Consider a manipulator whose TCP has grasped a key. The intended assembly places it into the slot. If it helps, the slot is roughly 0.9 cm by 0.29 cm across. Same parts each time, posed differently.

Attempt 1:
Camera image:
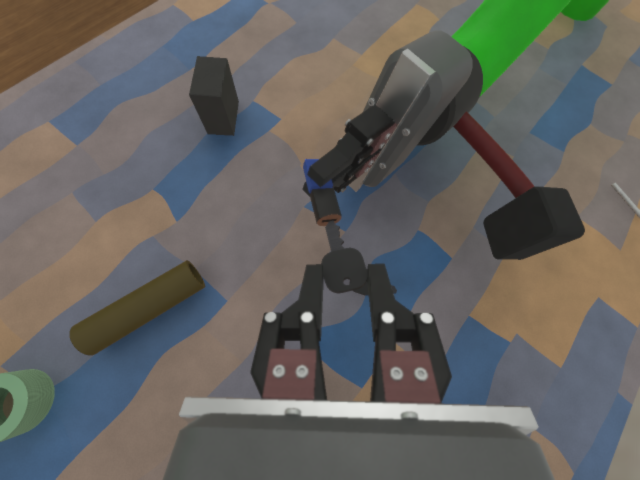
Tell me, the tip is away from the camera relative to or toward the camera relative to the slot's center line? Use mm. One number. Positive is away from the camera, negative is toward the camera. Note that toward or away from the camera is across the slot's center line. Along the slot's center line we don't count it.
-2.1
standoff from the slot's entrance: 2.1 mm

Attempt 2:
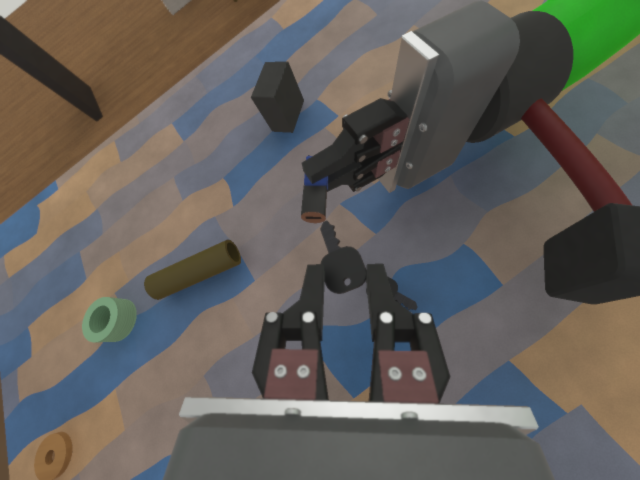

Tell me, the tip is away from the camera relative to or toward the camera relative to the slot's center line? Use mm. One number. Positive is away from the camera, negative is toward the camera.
-3.0
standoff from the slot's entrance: 3.4 mm

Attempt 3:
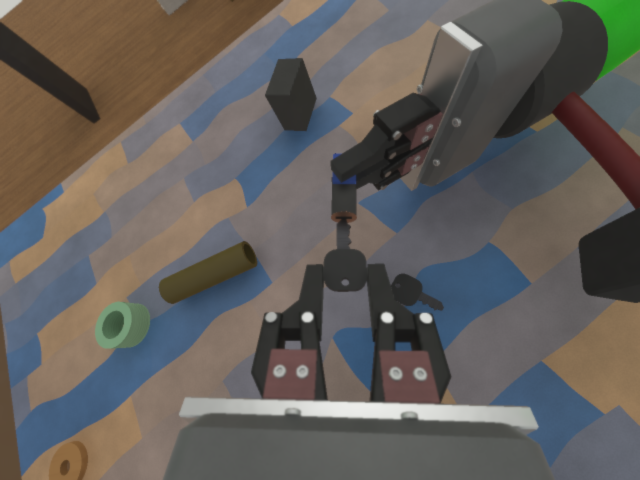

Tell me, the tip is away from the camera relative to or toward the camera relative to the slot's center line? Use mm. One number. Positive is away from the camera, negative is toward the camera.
2.3
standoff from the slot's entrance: 0.2 mm

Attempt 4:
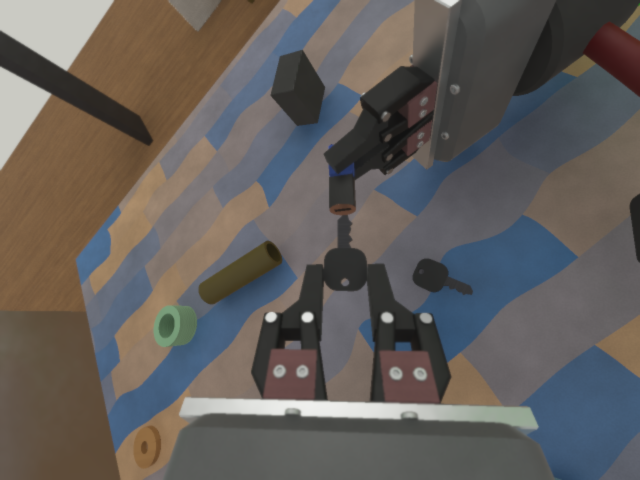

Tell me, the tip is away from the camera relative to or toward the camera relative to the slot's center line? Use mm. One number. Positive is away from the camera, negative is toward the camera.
1.1
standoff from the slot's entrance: 2.9 mm

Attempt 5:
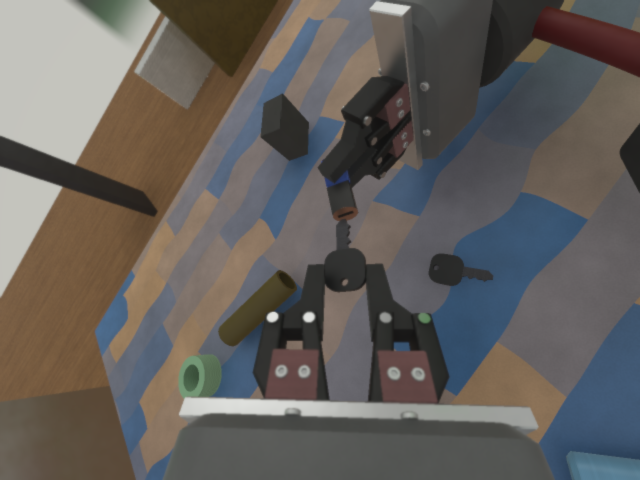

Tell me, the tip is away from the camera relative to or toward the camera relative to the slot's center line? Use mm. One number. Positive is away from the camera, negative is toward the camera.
1.0
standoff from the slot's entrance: 2.6 mm

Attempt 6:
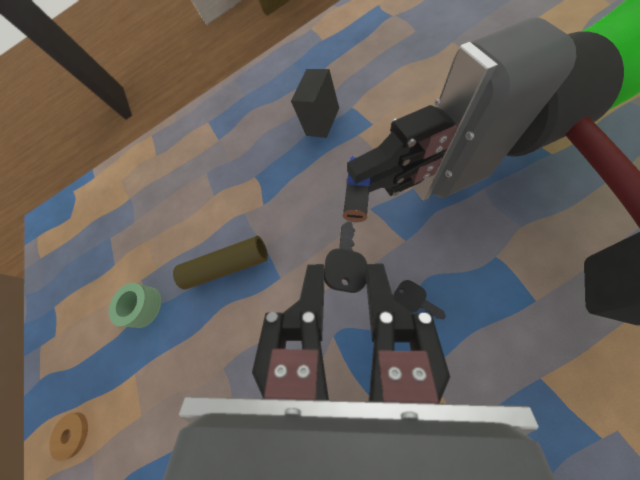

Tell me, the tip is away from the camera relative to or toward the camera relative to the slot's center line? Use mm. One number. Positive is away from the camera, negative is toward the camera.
-2.0
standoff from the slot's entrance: 5.6 mm
